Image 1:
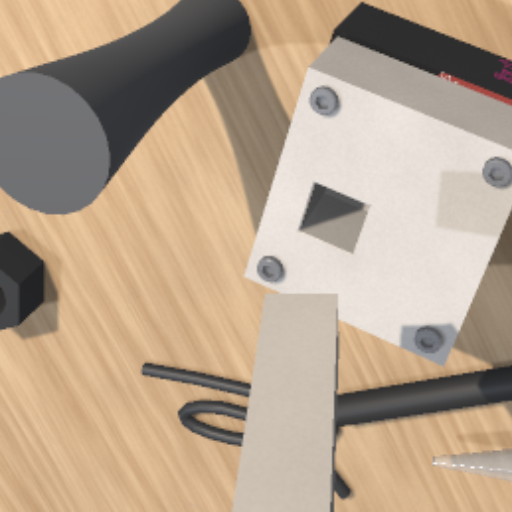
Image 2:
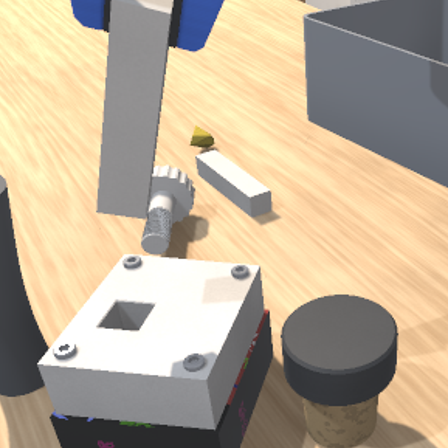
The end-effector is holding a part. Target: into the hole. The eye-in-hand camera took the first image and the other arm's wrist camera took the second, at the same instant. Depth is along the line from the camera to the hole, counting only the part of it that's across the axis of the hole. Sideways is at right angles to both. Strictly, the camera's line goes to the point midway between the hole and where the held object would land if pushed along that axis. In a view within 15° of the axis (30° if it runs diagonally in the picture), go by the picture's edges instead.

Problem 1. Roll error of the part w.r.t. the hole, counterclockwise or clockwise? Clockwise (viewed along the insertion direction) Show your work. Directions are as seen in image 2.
Across its tip, its midline runs from x=100, y=199 to x=148, y=206
Matched to the hole, that would run from x=102, y=196 to x=146, y=210
So it's rolled about 17° counterclockwise
Final answer: Counterclockwise
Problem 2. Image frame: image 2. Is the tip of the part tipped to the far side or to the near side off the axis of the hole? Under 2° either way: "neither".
Far side
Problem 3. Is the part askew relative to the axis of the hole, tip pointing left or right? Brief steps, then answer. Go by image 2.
Tip at x=124, y=203
50 mm back along its center line: x=140, y=39
If it were straight, that would be at x=83, y=27
The difference has a component of 51.9 px right
At about 4.39 px/mm, that's 51.9 / 4.39 = 11.8 mm
Its rear end leans asin(11.8 / 50) = 14° that way, so its tip points left
Final answer: Left
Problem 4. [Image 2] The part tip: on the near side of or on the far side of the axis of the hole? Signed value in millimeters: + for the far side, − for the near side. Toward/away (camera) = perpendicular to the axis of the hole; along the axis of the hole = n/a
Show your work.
Image 2: tip at x=124, y=203, hole at x=126, y=314
Image 1: tip at x=302, y=322, hole at x=333, y=219
Let g be the gap along the axis, d the offset away from image 2's camera, and s the offset to the right in image 2
s ≈ 6.7 mm
In image 2 it looks 31.5 mm out along the axis: 0.79 g + 0.62 d - 0.01 s = 31.5
In image 1 it looks 18.0 mm out along the axis: 0.56 g - 0.62 d - 0.56 s = 18.0
Solving: g = 39.5 mm, d = 0.6 mm
Final answer: 0.6
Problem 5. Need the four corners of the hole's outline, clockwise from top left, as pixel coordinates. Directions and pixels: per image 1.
x=314, y=183, x=369, y=206, x=352, y=254, x=299, y=231
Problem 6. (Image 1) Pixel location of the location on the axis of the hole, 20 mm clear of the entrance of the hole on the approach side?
x=304, y=268
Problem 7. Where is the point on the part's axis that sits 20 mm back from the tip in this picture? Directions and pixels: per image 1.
x=294, y=409
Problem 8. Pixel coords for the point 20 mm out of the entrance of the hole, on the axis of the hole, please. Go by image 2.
x=113, y=264
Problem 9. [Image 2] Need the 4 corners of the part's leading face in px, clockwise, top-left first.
x=104, y=187, x=150, y=194, x=145, y=219, x=96, y=212
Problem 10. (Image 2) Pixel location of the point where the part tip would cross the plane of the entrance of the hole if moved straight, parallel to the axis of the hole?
x=148, y=308
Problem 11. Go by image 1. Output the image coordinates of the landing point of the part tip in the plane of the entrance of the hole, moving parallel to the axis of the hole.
x=361, y=214
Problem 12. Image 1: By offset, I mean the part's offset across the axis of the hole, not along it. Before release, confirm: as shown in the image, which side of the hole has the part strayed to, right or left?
Right
